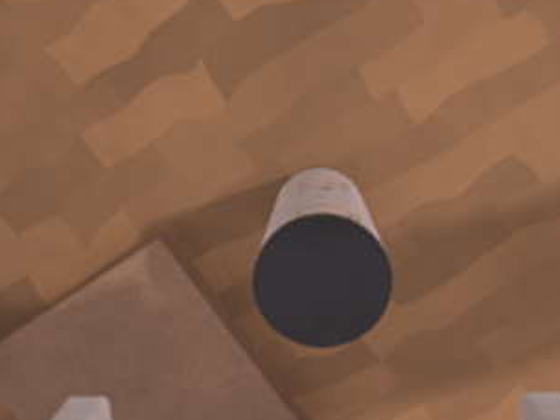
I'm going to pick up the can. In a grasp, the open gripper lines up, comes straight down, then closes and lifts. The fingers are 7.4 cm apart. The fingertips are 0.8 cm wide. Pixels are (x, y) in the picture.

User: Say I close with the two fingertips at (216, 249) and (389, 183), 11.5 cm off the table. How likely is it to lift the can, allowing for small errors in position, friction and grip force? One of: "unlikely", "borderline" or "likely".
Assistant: unlikely
